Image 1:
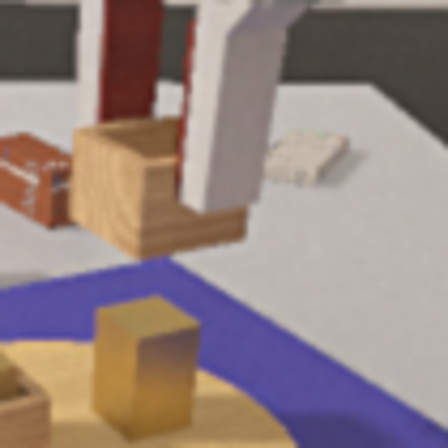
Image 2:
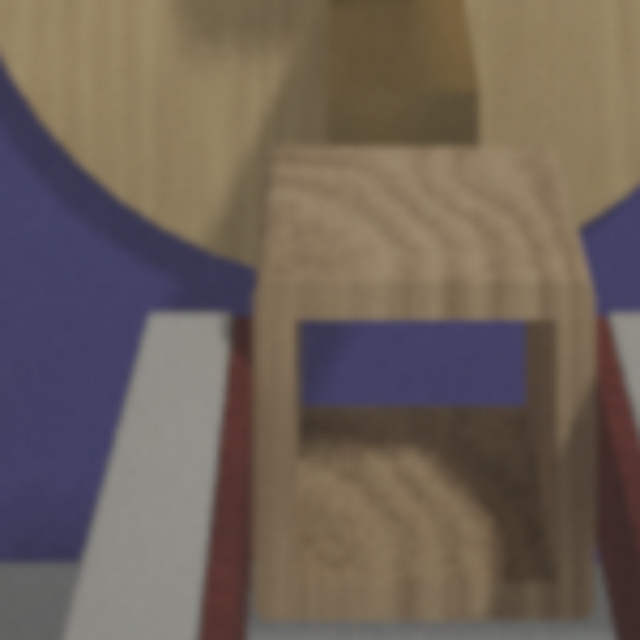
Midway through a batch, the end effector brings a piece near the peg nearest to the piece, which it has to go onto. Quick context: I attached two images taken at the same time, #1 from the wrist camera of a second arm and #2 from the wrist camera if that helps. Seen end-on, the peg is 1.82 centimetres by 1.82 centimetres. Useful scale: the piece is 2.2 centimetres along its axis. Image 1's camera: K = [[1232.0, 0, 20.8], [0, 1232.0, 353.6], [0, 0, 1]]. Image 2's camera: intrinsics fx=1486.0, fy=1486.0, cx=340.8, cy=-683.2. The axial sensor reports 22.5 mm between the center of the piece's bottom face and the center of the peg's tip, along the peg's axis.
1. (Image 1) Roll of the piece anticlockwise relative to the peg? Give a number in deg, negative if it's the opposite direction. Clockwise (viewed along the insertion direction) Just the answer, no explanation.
0
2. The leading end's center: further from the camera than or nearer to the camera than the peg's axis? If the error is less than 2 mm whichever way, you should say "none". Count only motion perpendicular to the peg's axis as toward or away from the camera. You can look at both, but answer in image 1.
none
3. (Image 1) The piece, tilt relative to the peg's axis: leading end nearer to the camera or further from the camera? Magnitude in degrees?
0°
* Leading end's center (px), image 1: (156, 228)
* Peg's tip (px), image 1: (148, 316)
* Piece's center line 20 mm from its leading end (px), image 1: (163, 145)
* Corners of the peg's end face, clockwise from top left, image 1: (96, 308), (159, 295), (202, 324), (137, 338)
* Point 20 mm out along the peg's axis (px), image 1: (155, 238)
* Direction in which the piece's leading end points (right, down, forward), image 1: [-0.03, 0.89, 0.46]
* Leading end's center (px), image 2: (412, 292)
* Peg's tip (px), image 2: (403, 167)
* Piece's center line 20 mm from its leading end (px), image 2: (423, 438)
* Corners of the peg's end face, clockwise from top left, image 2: (326, 91), (480, 91), (480, 244), (326, 244)
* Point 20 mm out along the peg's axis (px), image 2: (411, 276)
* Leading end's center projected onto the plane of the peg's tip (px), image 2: (403, 167)
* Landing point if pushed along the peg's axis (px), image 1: (148, 316)
